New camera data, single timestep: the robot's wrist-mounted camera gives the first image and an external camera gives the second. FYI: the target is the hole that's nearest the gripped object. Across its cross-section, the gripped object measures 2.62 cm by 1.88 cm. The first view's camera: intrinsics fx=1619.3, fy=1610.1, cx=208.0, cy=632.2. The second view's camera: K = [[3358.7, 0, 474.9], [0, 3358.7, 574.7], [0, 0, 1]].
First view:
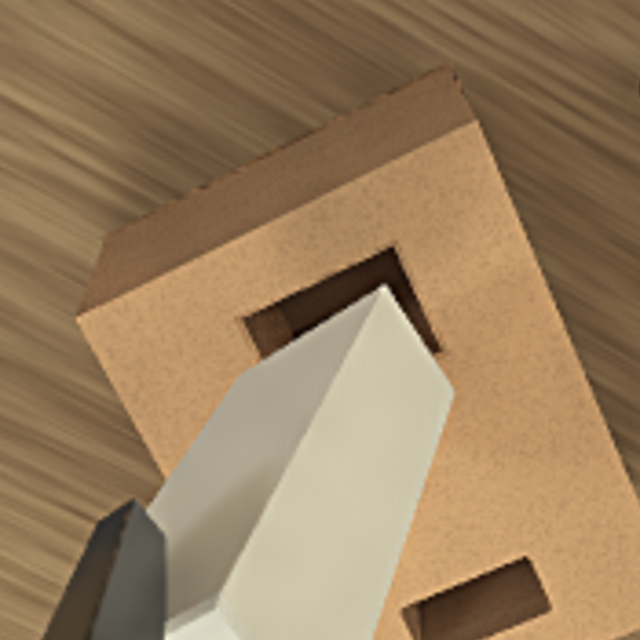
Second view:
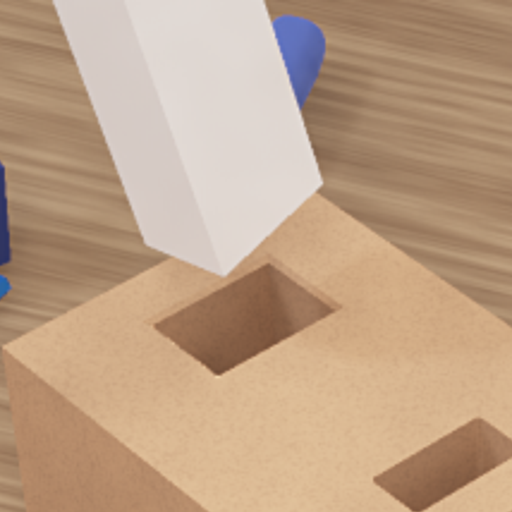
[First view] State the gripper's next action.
Swing the gripped object's rear end 12° to the right, pivoting on its leading end. Roll it 9° clockwise, as seen from its rear end. Then slide it straight in.
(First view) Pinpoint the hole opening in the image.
(342, 336)
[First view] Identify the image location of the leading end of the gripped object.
(346, 381)
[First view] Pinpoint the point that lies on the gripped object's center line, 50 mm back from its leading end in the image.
(277, 516)
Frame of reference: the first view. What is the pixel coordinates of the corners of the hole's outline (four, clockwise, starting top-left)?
(241, 320), (393, 247), (442, 352), (293, 421)
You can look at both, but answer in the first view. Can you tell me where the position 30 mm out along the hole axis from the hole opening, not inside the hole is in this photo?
(348, 401)
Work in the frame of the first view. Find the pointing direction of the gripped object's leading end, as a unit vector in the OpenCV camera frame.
[0.24, -0.47, 0.85]
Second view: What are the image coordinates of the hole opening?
(243, 313)
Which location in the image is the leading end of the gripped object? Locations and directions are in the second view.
(235, 218)
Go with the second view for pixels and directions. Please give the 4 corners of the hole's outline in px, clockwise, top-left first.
(151, 321), (268, 258), (336, 306), (218, 371)
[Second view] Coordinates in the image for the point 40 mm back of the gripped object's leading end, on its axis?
(171, 34)
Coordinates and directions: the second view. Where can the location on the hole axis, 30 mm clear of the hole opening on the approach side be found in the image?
(231, 175)
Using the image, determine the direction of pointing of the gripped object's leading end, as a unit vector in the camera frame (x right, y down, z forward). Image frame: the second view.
[0.21, 0.67, 0.71]
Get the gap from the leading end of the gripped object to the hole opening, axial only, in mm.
21.1 mm
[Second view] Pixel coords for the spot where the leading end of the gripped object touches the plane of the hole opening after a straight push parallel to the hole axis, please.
(244, 314)
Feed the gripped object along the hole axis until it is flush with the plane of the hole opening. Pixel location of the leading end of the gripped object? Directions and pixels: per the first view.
(342, 337)
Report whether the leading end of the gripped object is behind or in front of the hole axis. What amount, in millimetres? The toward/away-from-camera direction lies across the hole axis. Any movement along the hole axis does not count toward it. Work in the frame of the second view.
in front, 0.1 mm
